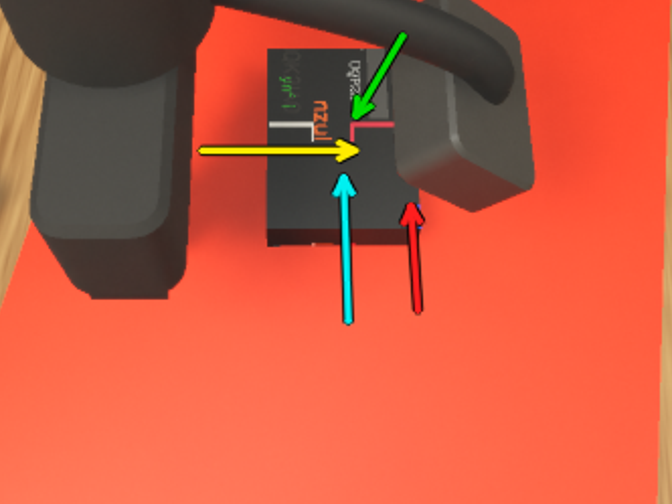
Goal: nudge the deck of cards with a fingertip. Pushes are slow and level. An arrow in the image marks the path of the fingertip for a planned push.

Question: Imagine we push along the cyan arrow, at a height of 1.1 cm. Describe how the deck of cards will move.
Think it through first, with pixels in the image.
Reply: The push goes from (348, 321) to (343, 177).
In the image, it goes mostly up.
The center of mass is at (339, 145). Projected to the push's height, it's at (340, 141).
The push's line passes through the center of mass.
Pushing up, through the center of mass, slides it with almost no turn.
Answer: It slides along with almost no turn.
